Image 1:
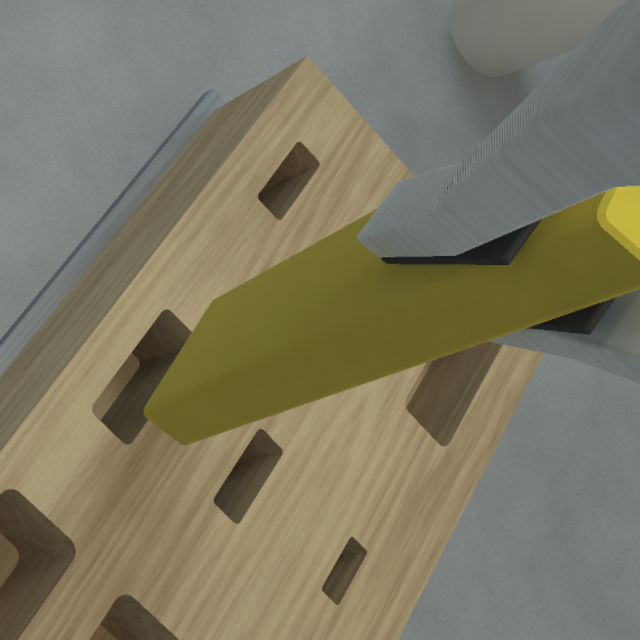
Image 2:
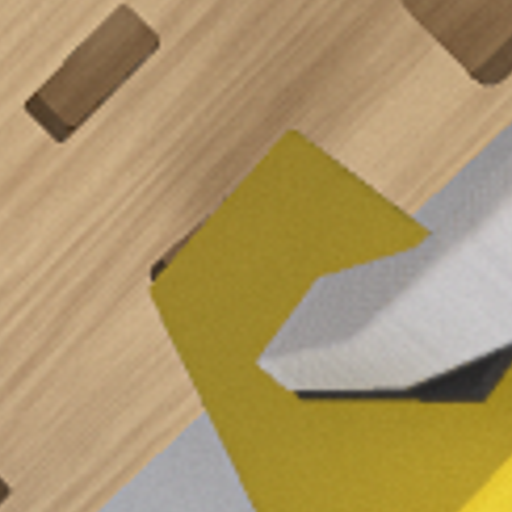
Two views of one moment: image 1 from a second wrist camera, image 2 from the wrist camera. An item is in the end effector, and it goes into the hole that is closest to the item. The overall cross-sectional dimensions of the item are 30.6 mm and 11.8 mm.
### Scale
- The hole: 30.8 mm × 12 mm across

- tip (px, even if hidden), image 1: (200, 370)
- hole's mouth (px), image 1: (147, 375)
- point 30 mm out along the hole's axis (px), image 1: (225, 351)
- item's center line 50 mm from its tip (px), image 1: (325, 313)
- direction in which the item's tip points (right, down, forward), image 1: [-0.41, 0.27, 0.87]
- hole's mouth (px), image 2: (246, 230)
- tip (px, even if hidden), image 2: (247, 235)
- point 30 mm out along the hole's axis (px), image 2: (252, 263)
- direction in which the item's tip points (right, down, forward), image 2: [-0.03, -0.27, 0.96]
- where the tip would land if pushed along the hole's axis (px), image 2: (244, 215)
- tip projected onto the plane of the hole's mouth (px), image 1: (150, 385)
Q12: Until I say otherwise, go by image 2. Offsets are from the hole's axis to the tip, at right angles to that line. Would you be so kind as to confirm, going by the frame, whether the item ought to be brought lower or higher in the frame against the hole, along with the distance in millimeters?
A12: Lower, 2.2 mm
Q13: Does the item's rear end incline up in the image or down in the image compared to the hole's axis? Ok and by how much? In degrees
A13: down, 2 degrees
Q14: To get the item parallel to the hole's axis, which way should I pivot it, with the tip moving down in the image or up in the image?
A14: down
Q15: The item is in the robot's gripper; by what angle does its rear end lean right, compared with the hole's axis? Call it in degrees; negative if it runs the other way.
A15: 7
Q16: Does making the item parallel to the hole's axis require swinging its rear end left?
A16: yes
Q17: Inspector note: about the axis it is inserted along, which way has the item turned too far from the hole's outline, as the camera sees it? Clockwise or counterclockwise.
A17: counterclockwise
